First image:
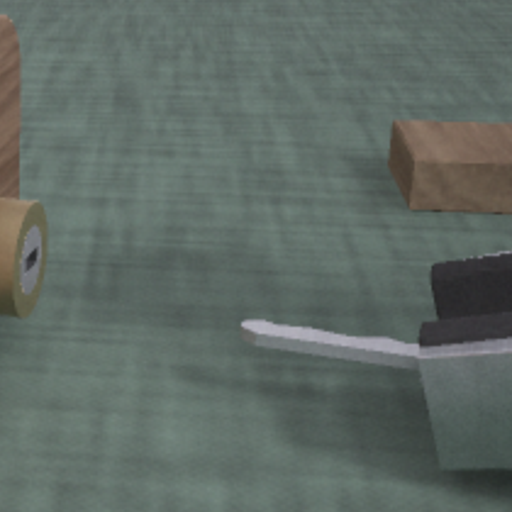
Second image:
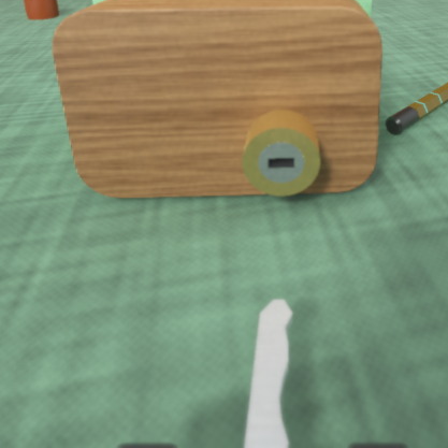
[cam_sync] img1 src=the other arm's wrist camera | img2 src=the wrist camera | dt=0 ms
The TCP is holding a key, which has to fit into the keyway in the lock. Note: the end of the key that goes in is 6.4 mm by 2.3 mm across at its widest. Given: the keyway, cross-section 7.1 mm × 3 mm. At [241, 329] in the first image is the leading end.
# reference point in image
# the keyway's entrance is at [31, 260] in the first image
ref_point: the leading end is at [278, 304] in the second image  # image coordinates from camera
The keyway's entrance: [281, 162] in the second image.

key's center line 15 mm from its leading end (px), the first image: [331, 342]
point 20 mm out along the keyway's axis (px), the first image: [141, 273]
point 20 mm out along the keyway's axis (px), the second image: [278, 210]
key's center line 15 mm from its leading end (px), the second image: [273, 384]
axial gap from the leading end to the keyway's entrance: 37.6 mm
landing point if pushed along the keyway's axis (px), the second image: [283, 188]
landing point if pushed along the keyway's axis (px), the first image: [31, 301]
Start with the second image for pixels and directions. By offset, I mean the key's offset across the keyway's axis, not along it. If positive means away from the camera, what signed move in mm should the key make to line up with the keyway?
-8.0 mm
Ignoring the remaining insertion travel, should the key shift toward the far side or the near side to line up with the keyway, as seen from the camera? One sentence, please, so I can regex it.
It should shift toward the near side.
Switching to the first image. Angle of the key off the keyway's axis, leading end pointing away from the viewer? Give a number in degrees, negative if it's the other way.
1.3
